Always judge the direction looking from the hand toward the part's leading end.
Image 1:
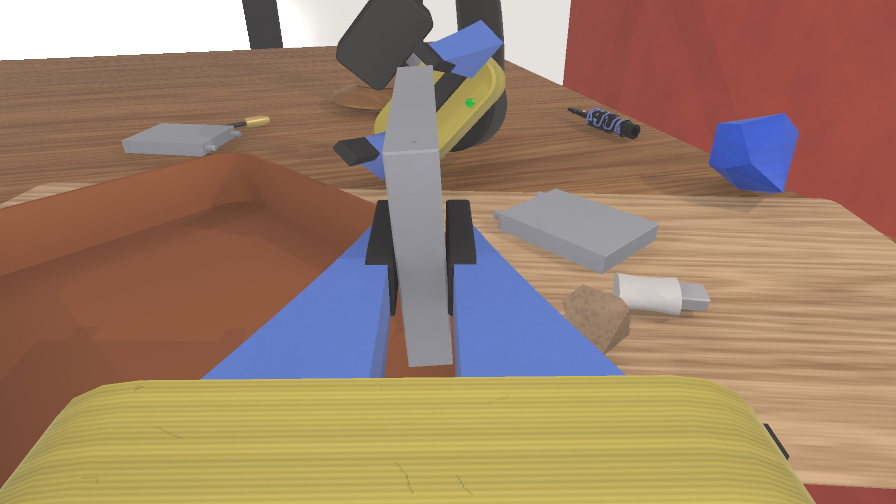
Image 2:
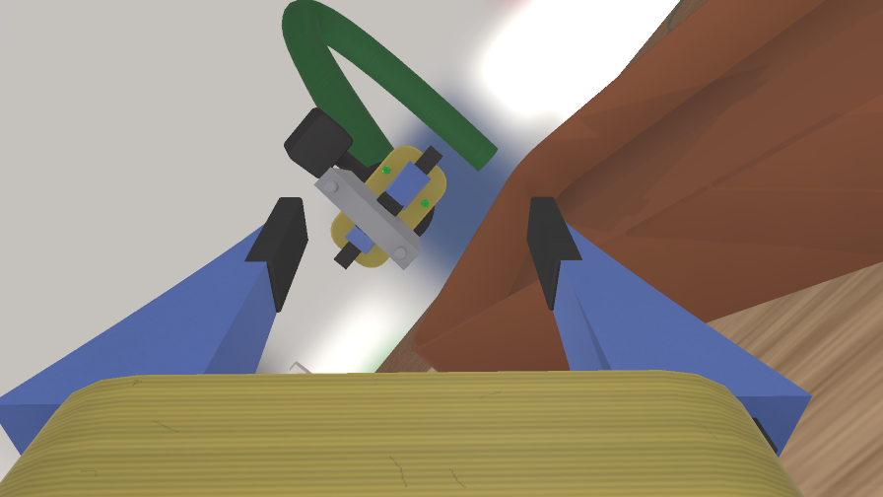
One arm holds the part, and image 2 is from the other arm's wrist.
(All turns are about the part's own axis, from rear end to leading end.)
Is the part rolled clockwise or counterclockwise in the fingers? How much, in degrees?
4° counterclockwise
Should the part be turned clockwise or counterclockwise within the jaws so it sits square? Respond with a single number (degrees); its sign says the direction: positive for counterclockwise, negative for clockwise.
-4
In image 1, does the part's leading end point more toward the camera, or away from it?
away
